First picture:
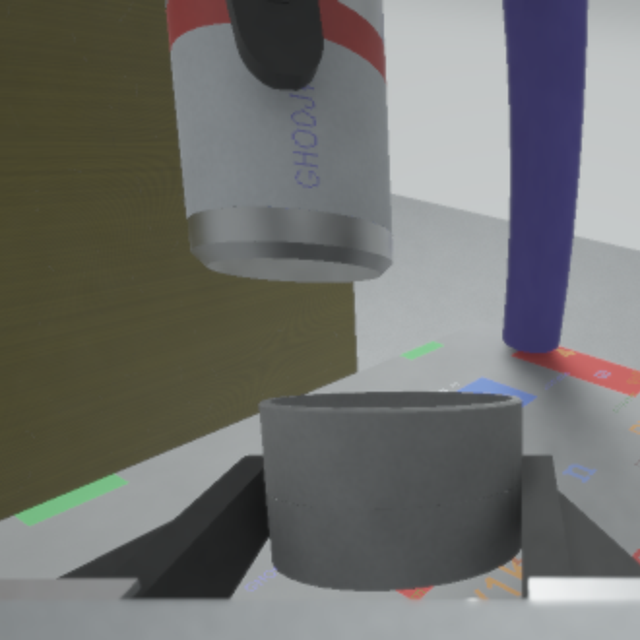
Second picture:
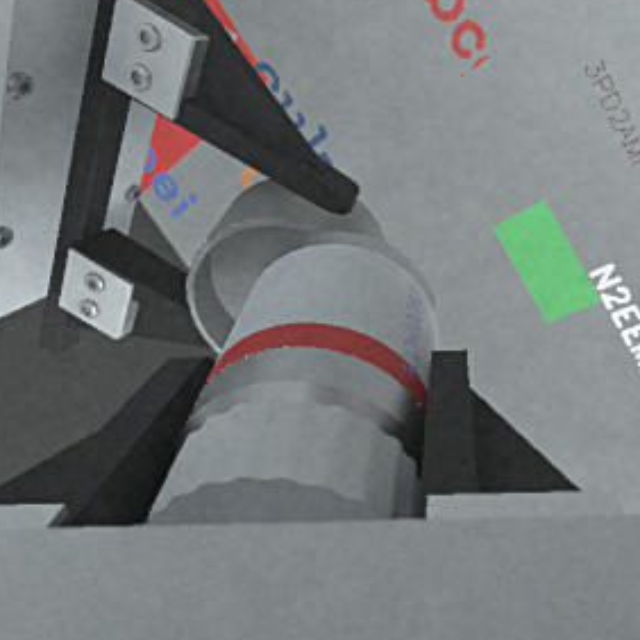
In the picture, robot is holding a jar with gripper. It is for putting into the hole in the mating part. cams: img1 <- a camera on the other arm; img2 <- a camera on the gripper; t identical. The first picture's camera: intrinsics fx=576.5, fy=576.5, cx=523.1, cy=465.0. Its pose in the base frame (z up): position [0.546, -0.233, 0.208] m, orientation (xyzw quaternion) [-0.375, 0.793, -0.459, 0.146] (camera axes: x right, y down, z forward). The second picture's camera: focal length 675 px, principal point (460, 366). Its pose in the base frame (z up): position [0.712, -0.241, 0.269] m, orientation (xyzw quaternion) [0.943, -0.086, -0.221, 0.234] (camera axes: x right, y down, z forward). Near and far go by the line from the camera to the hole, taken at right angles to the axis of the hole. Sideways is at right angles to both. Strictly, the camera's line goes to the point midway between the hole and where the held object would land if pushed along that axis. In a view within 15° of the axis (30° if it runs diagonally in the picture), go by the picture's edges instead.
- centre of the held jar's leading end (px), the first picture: (298, 272)
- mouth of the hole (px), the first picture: (396, 398)
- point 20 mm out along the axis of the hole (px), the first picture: (391, 265)
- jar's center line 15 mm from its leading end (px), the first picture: (292, 176)
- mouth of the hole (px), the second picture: (284, 308)
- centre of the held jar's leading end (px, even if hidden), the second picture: (347, 310)
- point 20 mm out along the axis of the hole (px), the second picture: (262, 363)
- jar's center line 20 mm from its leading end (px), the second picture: (330, 378)
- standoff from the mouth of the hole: 20 mm
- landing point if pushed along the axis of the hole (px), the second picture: (360, 257)
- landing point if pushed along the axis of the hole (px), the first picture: (306, 394)

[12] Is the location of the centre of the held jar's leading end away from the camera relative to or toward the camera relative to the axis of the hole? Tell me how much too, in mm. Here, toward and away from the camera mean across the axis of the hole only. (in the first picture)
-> 15 mm away
